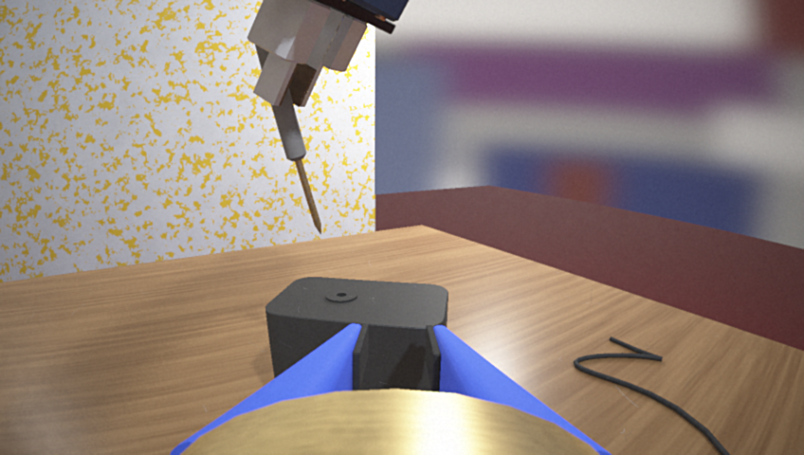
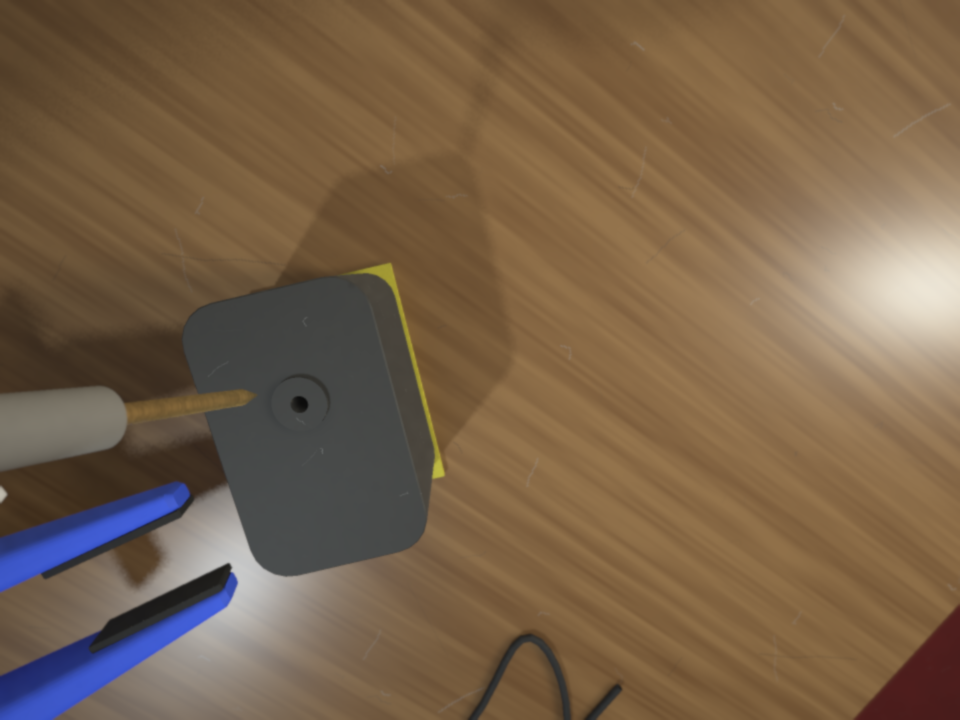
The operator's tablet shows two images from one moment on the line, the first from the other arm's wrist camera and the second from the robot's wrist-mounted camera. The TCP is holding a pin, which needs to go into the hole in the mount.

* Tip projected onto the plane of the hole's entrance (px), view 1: [323, 291]
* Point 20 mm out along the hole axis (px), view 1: [340, 256]

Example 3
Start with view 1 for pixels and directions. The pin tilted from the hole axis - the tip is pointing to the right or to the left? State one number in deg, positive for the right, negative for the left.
14

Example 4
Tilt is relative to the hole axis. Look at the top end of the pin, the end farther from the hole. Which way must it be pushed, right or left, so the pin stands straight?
Right
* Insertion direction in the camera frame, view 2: [-0.04, -0.17, 0.98]
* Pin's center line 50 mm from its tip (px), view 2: [40, 426]
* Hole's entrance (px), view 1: [341, 294]

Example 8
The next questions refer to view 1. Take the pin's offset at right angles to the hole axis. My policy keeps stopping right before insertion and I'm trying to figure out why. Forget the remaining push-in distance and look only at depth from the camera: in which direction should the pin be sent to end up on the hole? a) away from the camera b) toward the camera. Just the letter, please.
b

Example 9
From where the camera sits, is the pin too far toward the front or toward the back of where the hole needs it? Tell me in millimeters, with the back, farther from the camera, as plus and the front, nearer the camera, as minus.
+5.0 mm
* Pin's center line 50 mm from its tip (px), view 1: [291, 136]
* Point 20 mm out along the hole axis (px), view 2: [276, 424]
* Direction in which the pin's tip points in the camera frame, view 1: [0.22, 0.90, 0.37]
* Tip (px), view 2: [256, 395]
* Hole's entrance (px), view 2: [299, 404]
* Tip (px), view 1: [320, 234]
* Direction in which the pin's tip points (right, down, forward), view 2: [0.20, -0.02, 0.98]

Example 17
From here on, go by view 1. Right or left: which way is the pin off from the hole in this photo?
It's off to the left.

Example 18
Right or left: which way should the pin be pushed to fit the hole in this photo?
It should be pushed to the right.

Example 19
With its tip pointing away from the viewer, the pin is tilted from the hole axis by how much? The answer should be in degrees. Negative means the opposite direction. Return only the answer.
7

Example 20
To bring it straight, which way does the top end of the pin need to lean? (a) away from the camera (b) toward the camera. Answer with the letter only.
a
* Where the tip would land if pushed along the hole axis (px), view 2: [295, 369]

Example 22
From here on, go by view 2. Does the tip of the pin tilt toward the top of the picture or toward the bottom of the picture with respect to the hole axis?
Down
